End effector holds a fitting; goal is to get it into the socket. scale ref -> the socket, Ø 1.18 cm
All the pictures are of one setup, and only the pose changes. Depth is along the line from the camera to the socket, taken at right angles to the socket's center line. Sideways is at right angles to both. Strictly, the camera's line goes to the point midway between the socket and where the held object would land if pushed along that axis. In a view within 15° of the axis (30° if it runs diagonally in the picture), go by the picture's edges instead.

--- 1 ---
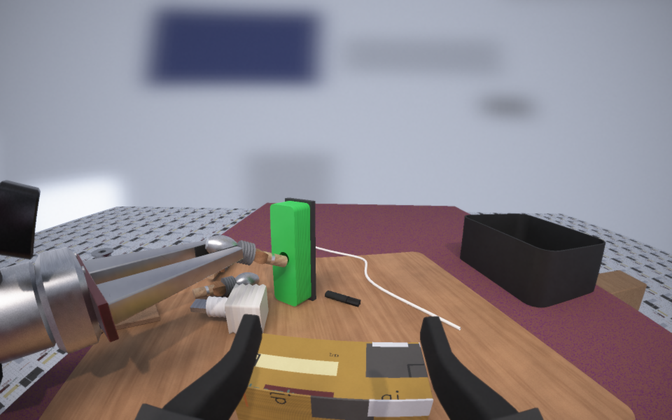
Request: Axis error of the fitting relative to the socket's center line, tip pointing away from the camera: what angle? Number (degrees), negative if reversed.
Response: -9
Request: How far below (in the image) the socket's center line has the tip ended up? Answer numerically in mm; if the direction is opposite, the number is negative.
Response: 3.1
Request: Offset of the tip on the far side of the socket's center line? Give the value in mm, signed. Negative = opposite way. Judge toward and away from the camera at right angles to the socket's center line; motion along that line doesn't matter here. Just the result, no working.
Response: -2.1
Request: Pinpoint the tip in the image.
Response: [284, 261]
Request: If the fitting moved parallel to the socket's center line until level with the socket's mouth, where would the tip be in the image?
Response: [286, 260]
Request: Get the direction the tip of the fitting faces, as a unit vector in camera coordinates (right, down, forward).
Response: [0.76, 0.27, 0.60]

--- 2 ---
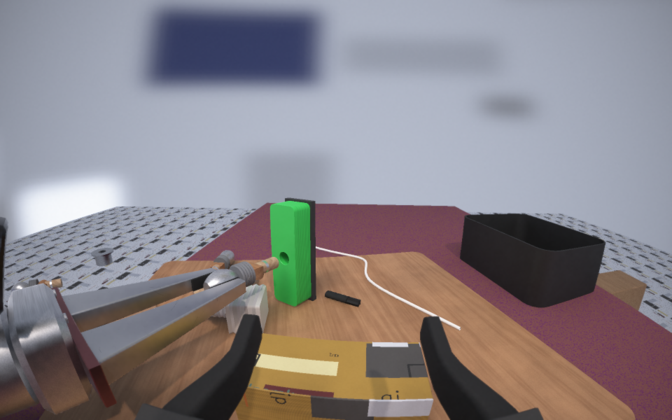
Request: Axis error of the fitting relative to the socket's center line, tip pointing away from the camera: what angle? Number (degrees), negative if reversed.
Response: 4
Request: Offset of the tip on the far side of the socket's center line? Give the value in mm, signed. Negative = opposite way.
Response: -4.9
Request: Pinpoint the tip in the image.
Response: [274, 262]
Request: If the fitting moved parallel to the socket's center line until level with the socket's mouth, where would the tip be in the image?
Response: [287, 257]
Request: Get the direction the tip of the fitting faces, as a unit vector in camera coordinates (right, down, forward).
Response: [0.47, -0.12, 0.87]

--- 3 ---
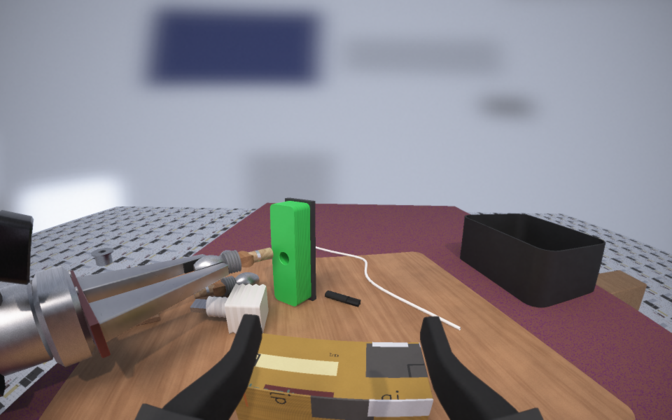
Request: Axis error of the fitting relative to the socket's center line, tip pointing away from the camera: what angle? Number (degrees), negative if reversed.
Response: -16
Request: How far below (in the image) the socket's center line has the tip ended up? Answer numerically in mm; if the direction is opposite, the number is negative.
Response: -9.0
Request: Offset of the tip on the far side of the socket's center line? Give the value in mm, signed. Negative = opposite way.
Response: 9.7
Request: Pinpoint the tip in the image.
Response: [270, 252]
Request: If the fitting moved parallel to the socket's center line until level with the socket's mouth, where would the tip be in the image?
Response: [273, 251]
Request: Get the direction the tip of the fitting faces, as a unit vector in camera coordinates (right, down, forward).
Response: [0.76, -0.14, 0.63]

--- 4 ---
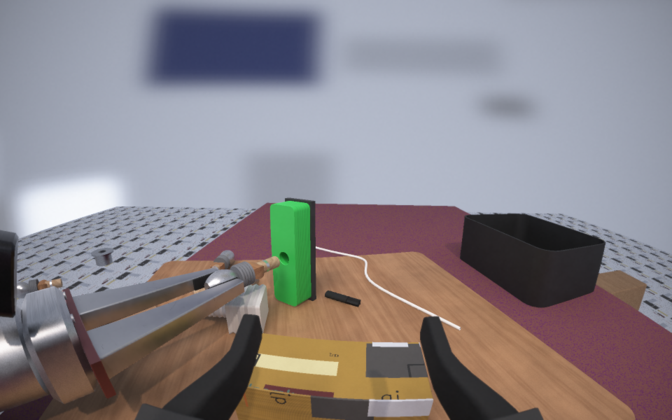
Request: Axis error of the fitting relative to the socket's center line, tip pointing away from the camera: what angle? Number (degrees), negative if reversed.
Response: 0
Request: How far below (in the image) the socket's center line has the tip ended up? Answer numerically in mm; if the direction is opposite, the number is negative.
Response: 0.0
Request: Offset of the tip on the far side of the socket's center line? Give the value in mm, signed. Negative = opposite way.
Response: 0.0
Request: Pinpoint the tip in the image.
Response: [276, 261]
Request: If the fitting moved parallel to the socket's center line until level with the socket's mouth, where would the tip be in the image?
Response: [283, 258]
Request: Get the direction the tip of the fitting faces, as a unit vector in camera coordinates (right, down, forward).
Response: [0.53, -0.15, 0.83]

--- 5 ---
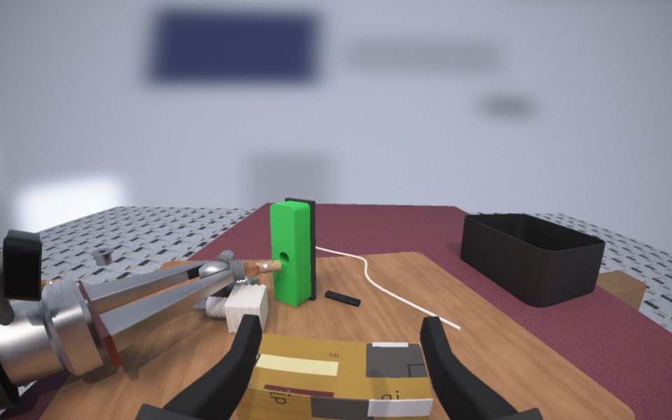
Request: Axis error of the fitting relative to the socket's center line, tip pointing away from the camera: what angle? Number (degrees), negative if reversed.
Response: -30
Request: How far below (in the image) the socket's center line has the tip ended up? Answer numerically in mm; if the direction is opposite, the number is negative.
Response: 4.6
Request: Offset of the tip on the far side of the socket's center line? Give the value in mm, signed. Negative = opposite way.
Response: 2.4
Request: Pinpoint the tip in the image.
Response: [280, 265]
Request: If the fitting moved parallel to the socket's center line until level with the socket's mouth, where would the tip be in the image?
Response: [284, 263]
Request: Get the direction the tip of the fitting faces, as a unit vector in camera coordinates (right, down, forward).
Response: [0.91, -0.07, 0.41]

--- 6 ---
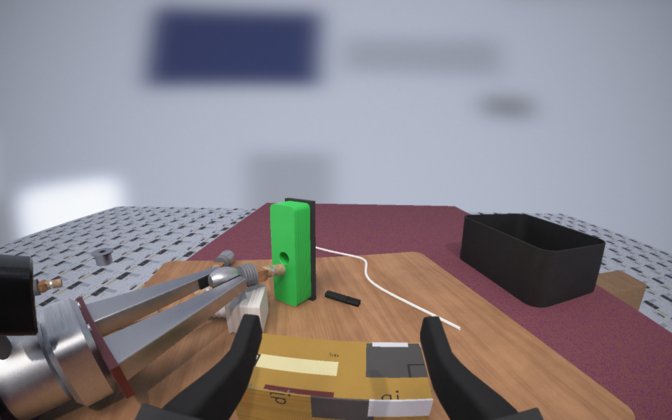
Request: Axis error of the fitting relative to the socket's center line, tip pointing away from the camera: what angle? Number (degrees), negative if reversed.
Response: -3
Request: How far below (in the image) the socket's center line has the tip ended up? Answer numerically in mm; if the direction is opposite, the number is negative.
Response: 8.3
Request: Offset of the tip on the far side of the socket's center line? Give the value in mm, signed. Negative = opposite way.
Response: 5.7
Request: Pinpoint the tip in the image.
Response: [282, 269]
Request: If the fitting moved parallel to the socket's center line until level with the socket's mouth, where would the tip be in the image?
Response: [283, 268]
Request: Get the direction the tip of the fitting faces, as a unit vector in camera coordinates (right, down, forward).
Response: [0.63, -0.01, 0.78]

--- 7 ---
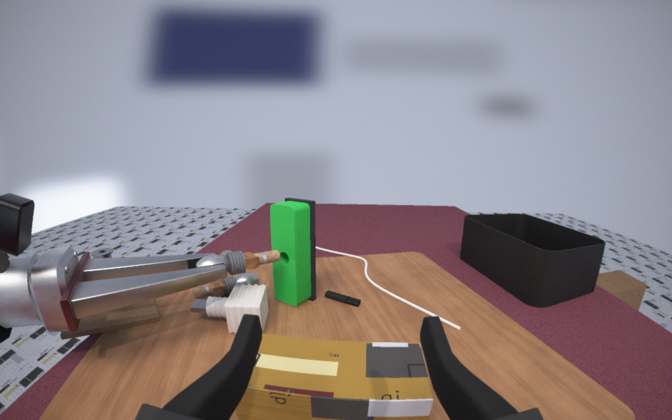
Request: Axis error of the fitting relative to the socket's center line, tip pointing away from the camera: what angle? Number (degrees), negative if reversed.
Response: -18
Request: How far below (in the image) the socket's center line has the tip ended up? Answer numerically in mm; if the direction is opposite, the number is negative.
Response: -4.5
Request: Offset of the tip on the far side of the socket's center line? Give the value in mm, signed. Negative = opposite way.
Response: -2.5
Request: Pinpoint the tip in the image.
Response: [277, 255]
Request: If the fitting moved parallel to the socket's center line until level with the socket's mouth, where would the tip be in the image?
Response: [283, 253]
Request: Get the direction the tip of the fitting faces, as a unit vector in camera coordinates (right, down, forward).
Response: [0.79, -0.09, 0.61]

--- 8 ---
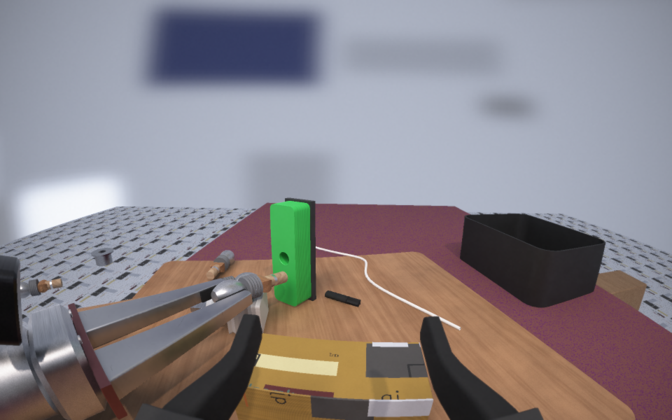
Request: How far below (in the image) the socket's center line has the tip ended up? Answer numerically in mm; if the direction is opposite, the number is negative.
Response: 15.1
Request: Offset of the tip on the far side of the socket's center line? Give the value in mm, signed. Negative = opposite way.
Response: -1.4
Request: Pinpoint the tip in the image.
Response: [283, 276]
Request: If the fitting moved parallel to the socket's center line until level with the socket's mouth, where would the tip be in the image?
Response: [291, 273]
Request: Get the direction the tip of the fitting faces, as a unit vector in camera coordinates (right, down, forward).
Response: [0.54, -0.04, 0.84]
